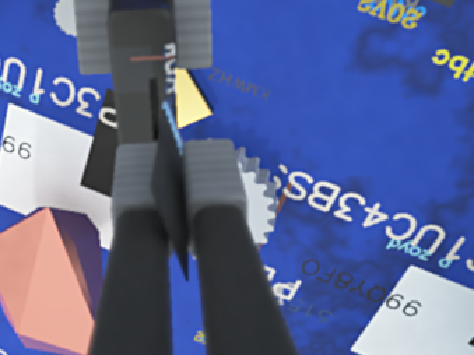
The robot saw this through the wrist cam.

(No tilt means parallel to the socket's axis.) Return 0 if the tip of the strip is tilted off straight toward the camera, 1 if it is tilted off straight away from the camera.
1
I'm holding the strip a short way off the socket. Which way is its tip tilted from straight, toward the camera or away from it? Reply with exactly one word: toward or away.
away
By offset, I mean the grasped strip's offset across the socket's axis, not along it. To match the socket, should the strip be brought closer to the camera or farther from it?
Closer
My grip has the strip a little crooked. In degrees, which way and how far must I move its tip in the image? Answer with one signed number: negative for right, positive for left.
3°
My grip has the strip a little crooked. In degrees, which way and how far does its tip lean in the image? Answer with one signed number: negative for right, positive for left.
-3°
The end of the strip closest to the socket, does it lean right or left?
It leans right.
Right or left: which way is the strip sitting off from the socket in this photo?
right
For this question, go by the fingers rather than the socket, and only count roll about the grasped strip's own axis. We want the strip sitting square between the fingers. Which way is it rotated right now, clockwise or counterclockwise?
Right now it's rotated counterclockwise, by 17°.
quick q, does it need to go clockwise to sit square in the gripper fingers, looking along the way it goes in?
yes
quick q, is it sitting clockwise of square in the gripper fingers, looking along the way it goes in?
no
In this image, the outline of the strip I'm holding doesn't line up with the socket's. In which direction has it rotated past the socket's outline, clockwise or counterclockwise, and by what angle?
Counterclockwise, 17°.
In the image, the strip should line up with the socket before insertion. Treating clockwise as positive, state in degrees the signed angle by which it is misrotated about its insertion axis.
-17°
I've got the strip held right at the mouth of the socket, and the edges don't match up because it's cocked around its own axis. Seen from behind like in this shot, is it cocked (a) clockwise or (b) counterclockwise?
b
